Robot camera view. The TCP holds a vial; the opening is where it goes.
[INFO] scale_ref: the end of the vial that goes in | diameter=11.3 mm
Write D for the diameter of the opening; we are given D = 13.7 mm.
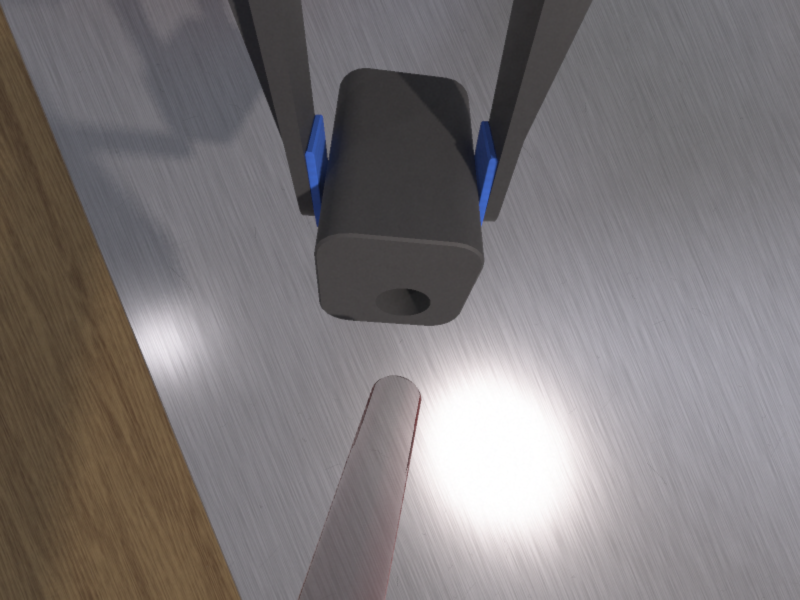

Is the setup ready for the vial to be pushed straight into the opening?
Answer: No. Tilt the vial's tail end 9° right and 33° to the far side, pivoting on its tip. Shift the vial 1.0 mm right and 1.3 mm to the near side. Then push it straight in.
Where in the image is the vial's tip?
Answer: (396, 393)
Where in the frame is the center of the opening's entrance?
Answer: (402, 302)
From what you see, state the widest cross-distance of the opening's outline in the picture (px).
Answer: 55
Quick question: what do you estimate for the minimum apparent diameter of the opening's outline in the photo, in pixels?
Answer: 27
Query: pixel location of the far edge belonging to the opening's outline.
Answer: (402, 315)
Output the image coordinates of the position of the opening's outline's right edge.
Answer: (430, 303)
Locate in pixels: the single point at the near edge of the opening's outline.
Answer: (403, 288)
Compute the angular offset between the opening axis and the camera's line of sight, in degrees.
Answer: 60
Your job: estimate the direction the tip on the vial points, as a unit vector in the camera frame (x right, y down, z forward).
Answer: [0.16, -0.45, 0.88]
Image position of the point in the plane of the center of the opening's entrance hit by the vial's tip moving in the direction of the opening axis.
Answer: (399, 305)
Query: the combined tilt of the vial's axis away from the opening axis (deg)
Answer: 34
